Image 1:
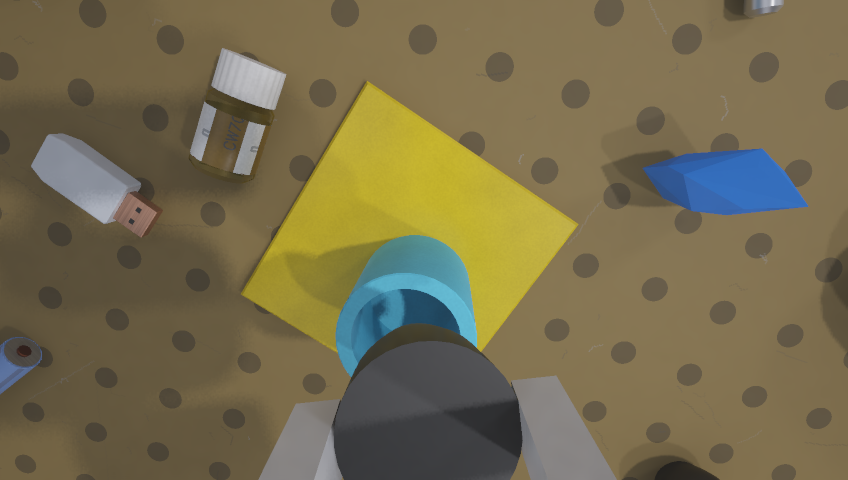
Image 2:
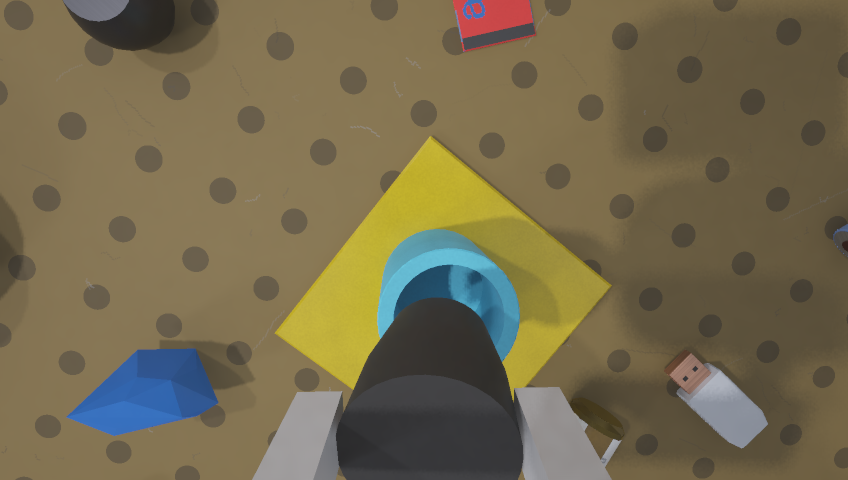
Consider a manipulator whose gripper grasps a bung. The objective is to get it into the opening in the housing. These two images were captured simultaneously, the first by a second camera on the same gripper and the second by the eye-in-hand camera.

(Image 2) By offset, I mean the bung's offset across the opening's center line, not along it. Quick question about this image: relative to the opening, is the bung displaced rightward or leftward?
It's displaced leftward.

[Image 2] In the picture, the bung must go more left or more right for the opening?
More right

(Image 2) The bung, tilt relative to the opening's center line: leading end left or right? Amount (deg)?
Right, 11°

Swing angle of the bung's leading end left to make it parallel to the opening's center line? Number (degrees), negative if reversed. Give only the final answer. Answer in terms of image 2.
11

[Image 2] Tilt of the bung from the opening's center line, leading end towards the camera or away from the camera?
Towards

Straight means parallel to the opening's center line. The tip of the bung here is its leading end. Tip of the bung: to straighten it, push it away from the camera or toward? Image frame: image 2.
Away
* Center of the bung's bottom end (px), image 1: (417, 372)
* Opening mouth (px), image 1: (405, 341)
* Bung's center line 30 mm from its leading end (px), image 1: (427, 422)
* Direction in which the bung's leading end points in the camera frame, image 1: [-0.07, -0.03, 1.00]
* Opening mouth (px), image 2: (449, 319)
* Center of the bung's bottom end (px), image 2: (438, 342)
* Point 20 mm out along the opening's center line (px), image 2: (458, 345)
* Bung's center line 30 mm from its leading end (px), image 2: (430, 431)
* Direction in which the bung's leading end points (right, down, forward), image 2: [0.08, -0.34, 0.94]
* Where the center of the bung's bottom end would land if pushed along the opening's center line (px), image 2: (433, 319)
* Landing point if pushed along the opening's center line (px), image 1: (421, 339)

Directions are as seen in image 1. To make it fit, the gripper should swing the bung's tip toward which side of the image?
Right

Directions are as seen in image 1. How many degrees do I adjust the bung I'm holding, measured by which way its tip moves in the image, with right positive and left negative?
5°
